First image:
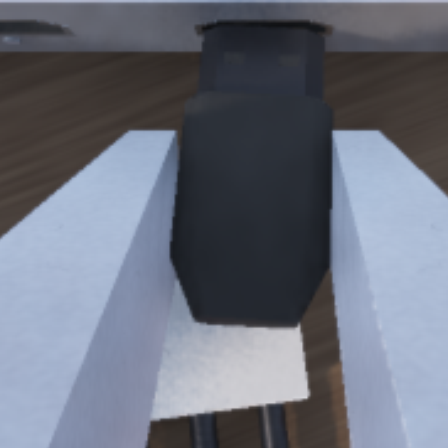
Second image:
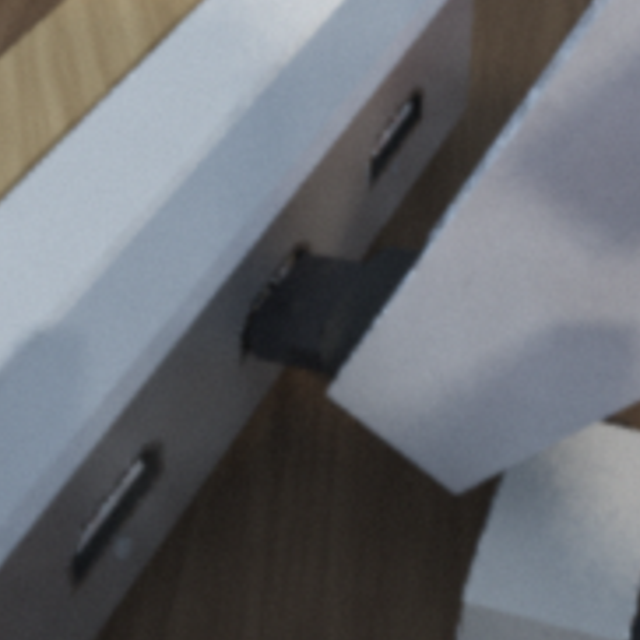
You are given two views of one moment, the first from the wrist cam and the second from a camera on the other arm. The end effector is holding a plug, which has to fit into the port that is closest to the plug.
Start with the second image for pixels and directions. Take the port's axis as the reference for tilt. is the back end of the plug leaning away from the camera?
no
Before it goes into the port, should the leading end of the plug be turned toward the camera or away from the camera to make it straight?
toward
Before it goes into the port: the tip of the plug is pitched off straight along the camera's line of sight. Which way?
Away from the lens
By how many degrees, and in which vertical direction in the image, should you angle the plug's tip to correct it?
6° up
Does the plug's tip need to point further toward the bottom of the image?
No
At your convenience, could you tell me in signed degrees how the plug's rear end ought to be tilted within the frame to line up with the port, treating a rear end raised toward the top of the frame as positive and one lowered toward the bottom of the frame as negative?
-6°
